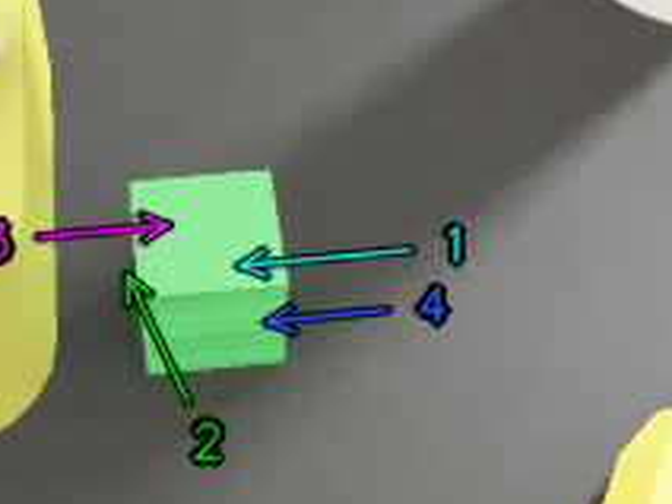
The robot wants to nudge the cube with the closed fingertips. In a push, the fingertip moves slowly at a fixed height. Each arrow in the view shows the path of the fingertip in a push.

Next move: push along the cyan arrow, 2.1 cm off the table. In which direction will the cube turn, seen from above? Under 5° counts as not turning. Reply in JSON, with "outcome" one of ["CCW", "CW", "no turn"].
{"outcome": "no turn"}
